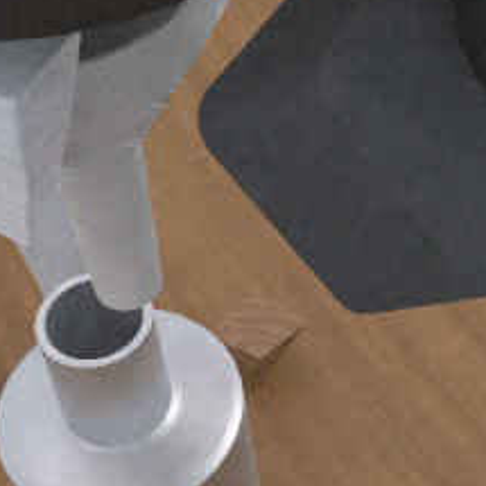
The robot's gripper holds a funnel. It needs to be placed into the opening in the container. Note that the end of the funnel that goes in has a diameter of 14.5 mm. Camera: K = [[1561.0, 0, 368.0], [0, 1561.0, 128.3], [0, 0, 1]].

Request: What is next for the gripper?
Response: Shift the funnel 7.3 mm left and 7.8 mm away from the camera. Then slide it straight in.
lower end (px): (128, 283)
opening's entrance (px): (94, 318)
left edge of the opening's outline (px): (45, 332)
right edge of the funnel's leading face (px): (161, 274)
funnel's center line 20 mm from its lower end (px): (110, 207)
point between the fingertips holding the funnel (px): (86, 107)
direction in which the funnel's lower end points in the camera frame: [0.04, 0.68, 0.73]
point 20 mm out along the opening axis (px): (74, 249)
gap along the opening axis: 16.9 mm
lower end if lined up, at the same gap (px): (77, 260)
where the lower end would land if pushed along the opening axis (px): (143, 340)
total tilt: 0 degrees
